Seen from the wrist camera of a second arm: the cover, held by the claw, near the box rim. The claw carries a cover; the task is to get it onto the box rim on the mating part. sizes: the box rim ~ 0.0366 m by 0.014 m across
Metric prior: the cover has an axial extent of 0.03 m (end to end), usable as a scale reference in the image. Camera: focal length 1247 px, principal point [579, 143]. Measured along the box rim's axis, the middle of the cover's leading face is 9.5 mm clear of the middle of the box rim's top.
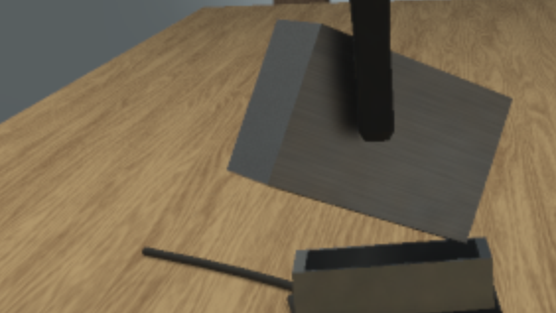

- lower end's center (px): [348, 208]
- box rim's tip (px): [392, 254]
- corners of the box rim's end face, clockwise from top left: [295, 250], [485, 236], [492, 258], [291, 273]
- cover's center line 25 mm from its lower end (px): [390, 82]
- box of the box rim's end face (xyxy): [291, 236, 492, 273]
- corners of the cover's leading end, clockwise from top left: [225, 170], [416, 227], [466, 244], [267, 186]
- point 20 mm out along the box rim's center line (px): [386, 151]
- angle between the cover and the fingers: 25°
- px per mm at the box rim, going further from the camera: 1.6
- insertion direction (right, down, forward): [0.02, 0.97, 0.22]
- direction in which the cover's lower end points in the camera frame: [-0.30, 0.95, -0.08]
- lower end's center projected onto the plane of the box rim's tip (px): [351, 256]
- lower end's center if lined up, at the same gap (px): [389, 205]
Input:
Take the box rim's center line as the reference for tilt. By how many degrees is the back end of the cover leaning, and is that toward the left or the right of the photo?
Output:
22°, toward the right.
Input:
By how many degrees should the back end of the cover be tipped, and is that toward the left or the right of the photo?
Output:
22°, toward the left.
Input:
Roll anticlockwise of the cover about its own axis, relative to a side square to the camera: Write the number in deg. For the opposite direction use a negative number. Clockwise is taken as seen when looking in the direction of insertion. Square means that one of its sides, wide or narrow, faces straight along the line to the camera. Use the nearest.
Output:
27
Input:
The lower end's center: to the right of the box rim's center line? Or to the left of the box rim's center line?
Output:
left
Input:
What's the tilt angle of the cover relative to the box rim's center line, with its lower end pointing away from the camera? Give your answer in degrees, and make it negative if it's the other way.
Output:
-14
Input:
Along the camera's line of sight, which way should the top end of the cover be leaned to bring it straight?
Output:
Toward the camera
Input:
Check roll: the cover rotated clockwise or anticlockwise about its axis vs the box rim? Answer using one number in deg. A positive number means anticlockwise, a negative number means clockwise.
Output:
26
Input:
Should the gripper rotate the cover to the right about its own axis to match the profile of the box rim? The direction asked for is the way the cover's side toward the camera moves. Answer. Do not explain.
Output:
no
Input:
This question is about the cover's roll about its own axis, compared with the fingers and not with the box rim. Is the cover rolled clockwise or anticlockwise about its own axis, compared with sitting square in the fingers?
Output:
anticlockwise
